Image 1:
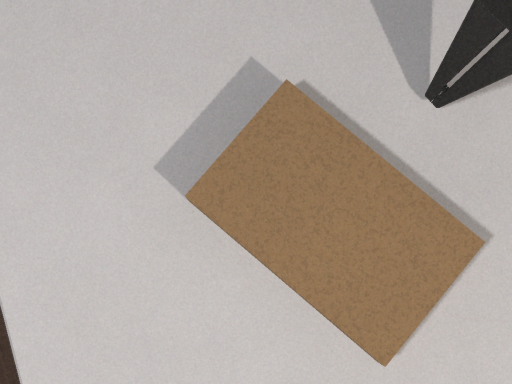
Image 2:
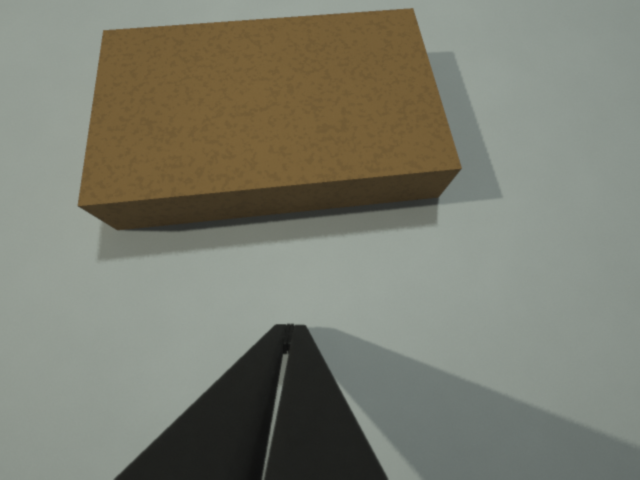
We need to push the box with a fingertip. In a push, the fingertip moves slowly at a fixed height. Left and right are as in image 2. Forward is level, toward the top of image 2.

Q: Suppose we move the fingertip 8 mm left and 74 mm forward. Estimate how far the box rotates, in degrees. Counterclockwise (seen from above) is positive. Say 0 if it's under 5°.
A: 0
